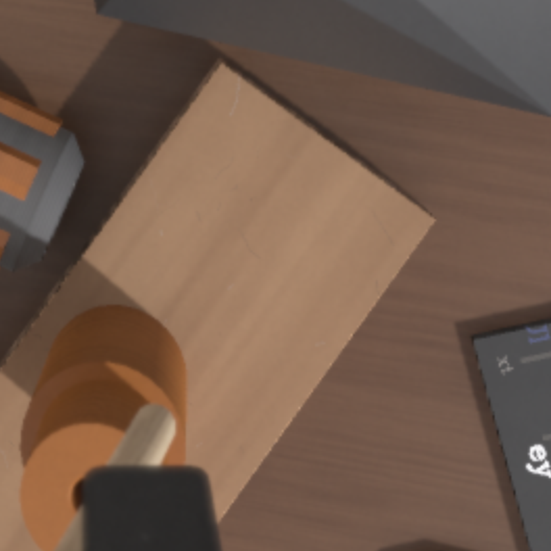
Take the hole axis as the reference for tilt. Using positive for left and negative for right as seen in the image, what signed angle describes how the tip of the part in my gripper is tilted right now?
-9°

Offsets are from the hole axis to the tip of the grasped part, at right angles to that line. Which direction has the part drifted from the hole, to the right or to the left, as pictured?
It has drifted to the right.

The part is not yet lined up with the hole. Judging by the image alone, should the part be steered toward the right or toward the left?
Toward the left

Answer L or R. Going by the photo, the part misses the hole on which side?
R

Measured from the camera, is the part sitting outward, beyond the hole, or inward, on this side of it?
Inward

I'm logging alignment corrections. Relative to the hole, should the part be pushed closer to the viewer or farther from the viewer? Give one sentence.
It should be pushed farther from the viewer.
